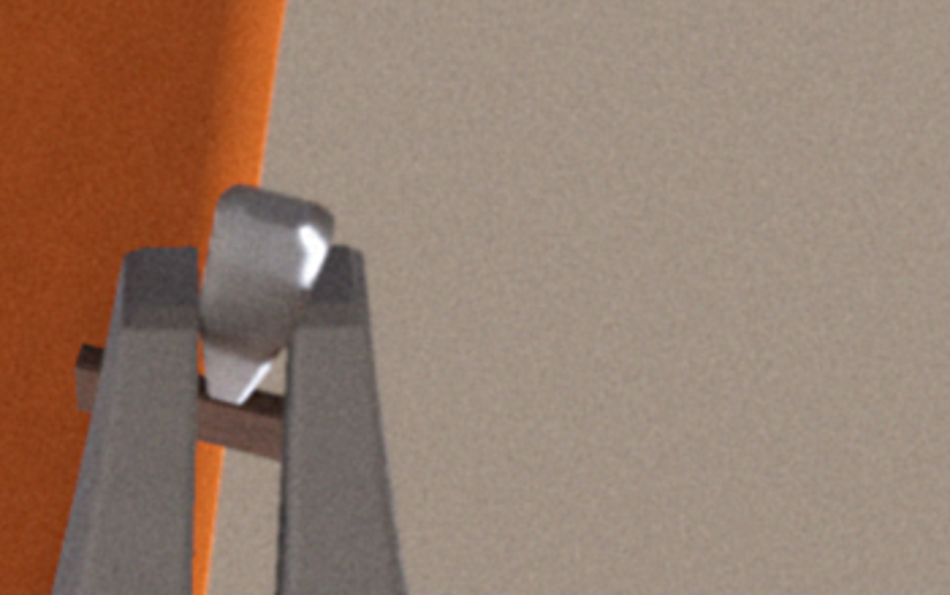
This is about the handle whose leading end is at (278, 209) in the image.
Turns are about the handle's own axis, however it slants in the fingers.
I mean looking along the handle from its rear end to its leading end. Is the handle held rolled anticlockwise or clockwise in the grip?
anticlockwise
